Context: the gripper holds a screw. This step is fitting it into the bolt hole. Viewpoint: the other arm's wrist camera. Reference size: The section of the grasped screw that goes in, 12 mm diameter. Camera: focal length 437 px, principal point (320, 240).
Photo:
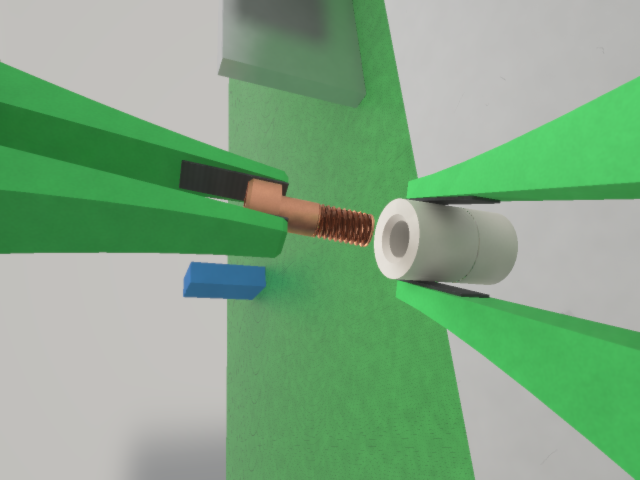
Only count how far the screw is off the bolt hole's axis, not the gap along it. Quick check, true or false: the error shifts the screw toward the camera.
False
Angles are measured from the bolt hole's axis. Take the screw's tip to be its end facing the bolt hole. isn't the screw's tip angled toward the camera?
yes
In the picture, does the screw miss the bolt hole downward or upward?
It misses upward in the picture.
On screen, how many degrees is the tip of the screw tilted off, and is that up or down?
4.7°, down
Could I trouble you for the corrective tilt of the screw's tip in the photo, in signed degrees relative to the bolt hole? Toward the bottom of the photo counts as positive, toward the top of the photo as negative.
-4.7°
